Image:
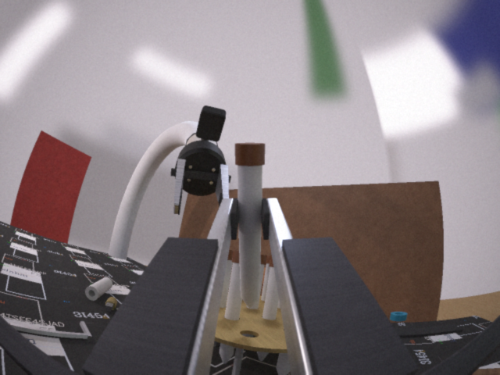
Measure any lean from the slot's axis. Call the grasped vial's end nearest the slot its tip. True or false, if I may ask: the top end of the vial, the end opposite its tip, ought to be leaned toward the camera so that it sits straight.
False

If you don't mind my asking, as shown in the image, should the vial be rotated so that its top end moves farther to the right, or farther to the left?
Its top end should move 5.5° farther to the right.

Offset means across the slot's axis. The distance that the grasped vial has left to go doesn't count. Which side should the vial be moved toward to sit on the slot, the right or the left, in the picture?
right

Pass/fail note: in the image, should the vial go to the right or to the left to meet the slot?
To the right
